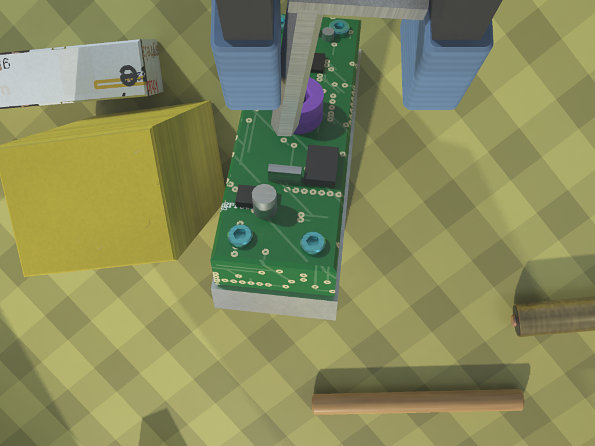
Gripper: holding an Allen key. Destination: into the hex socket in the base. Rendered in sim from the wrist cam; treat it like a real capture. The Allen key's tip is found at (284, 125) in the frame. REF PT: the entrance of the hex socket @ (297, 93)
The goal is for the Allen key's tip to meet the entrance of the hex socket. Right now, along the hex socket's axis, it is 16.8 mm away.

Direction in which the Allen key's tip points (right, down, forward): [-0.08, 0.26, 0.96]
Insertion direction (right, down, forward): [0.00, 0.55, 0.83]
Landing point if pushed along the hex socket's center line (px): (285, 179)
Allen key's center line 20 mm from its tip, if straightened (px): (283, 46)

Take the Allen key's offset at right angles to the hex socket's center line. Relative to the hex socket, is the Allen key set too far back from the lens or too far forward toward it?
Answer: Too far forward toward the lens, 24.2 mm.

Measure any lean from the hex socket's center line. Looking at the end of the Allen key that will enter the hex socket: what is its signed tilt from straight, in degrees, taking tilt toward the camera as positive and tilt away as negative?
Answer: -18°

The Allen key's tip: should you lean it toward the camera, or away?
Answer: toward

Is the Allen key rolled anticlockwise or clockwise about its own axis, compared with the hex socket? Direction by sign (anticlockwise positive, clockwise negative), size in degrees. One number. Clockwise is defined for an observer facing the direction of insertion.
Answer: 7

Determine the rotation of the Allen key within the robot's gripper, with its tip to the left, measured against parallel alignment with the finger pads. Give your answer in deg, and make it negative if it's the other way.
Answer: 5

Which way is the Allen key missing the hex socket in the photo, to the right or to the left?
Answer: It's missing it to the left.

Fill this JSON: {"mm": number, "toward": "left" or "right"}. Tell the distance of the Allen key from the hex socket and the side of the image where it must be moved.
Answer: {"mm": 2.8, "toward": "right"}
